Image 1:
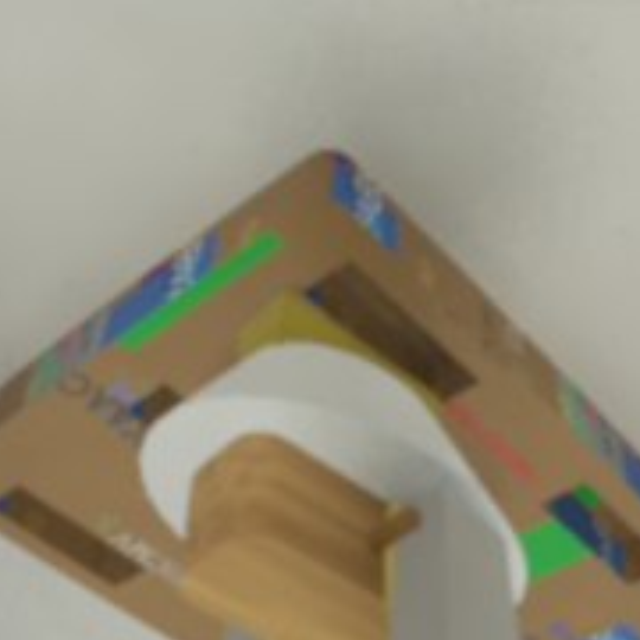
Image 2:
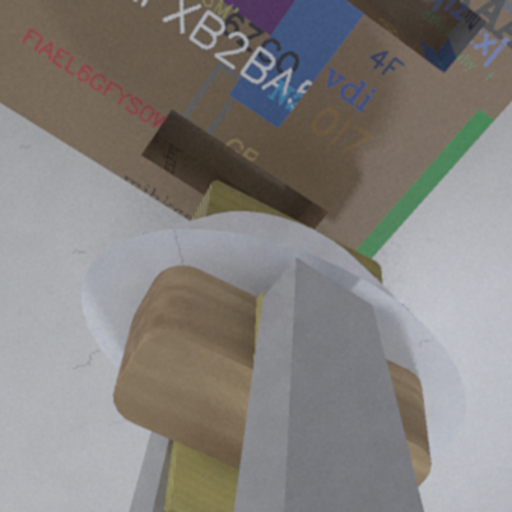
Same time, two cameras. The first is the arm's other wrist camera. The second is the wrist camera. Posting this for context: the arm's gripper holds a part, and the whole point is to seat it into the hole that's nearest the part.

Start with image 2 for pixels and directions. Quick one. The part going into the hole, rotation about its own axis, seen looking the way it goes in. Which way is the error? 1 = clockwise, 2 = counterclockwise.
2
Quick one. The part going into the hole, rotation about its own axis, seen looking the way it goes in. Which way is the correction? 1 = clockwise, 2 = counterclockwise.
1
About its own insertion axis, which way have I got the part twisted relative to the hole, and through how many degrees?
Counterclockwise, through 6.5 degrees.
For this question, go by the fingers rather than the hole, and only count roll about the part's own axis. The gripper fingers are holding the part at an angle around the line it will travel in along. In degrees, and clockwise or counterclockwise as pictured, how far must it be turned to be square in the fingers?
6.5 degrees, clockwise
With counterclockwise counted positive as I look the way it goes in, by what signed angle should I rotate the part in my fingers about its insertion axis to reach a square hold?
-6.5°
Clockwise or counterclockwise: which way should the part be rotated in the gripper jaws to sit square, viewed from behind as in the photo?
Clockwise
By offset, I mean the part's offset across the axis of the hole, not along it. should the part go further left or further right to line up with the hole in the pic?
further left
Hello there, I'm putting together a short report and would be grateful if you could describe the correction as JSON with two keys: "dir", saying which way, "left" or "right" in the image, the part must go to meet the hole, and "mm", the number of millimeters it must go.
{"dir": "left", "mm": 8.8}
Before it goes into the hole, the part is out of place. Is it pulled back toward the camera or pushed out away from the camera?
Pushed out
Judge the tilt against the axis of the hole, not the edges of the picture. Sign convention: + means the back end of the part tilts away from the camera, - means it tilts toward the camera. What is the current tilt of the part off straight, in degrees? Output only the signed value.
+1.8
